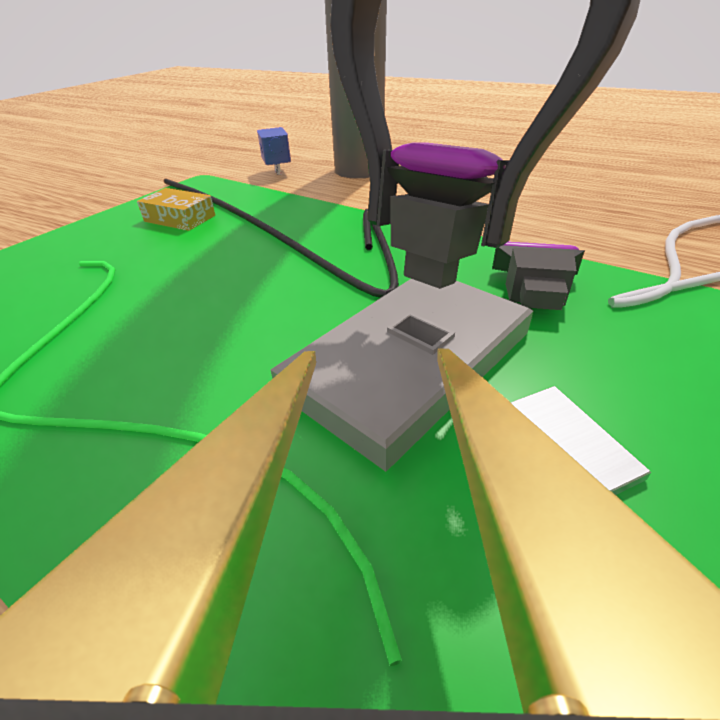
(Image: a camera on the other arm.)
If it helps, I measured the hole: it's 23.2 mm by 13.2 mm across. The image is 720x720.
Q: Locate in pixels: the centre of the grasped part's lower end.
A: (429, 280)

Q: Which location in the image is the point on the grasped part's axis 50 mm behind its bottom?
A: (444, 164)

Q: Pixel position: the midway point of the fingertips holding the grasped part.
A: (433, 234)

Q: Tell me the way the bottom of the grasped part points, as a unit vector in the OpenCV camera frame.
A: [-0.05, 0.87, 0.50]

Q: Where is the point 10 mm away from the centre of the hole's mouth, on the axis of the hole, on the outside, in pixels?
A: (421, 312)

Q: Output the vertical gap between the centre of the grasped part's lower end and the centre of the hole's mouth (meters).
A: 0.0225 m

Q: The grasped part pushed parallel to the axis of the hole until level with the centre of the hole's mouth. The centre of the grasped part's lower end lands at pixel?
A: (426, 319)

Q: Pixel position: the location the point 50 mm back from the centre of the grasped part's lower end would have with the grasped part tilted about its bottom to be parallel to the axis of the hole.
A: (437, 169)

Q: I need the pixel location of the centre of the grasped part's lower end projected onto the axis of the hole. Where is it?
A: (423, 289)

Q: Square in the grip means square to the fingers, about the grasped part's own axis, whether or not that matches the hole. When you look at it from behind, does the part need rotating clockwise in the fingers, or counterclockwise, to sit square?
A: counterclockwise

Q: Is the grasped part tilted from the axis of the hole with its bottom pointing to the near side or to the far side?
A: near side

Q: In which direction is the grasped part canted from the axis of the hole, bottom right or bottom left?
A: left

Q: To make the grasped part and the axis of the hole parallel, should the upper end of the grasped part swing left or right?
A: left

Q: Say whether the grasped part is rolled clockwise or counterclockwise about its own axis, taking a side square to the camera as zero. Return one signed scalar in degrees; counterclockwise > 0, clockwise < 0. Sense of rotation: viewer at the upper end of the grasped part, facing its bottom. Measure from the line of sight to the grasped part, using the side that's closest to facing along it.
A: -35

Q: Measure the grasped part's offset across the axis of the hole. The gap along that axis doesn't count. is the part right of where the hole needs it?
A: yes

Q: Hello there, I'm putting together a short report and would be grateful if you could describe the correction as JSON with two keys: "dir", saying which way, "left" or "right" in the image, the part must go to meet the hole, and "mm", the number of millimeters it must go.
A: {"dir": "left", "mm": 2.4}

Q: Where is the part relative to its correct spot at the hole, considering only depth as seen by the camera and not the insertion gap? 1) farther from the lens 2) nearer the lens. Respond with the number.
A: 1

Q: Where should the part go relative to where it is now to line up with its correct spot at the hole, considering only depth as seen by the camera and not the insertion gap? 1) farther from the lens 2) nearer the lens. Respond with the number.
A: 2

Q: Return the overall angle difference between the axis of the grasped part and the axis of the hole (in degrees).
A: 12 deg
